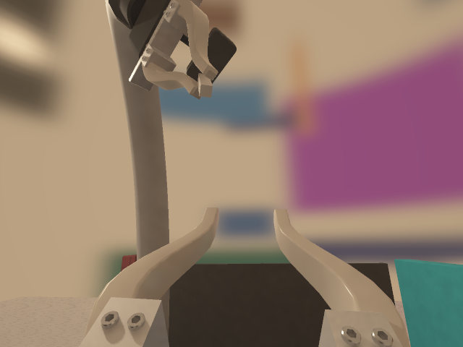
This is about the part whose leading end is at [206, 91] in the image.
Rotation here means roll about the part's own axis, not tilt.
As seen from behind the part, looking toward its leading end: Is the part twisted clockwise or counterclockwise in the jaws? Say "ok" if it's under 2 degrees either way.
Clockwise
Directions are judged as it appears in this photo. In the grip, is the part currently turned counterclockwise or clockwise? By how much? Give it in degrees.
Counterclockwise, 28 degrees
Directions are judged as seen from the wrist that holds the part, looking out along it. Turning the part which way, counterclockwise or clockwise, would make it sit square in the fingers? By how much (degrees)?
Counterclockwise, 28 degrees
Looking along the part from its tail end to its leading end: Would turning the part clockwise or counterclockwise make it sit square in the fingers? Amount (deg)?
Counterclockwise, 28 degrees
